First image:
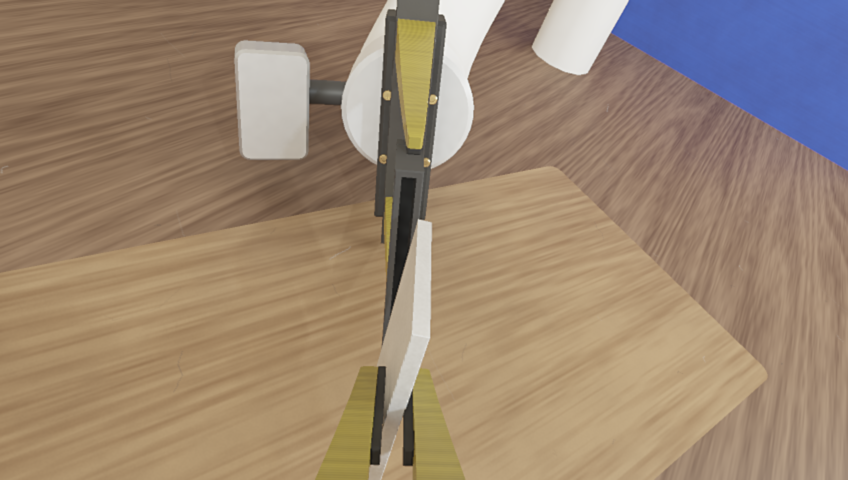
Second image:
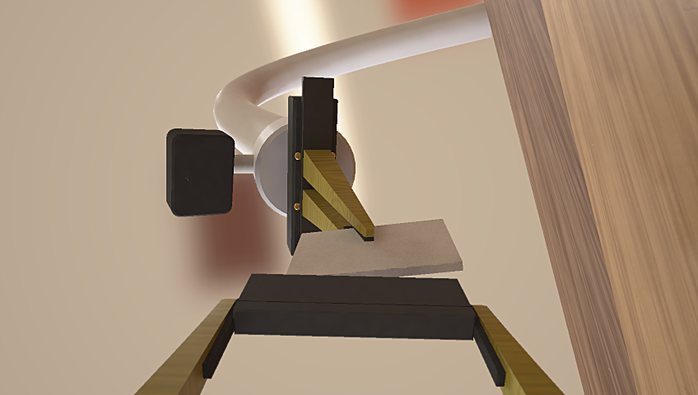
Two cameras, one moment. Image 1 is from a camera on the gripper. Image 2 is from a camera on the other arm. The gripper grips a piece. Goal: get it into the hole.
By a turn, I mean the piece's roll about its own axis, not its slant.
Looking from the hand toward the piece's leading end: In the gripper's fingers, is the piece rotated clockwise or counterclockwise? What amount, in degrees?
Clockwise, 10°

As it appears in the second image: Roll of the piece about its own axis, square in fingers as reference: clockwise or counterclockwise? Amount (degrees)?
Counterclockwise, 10°

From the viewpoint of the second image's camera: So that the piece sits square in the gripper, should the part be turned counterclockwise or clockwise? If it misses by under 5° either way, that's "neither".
Clockwise
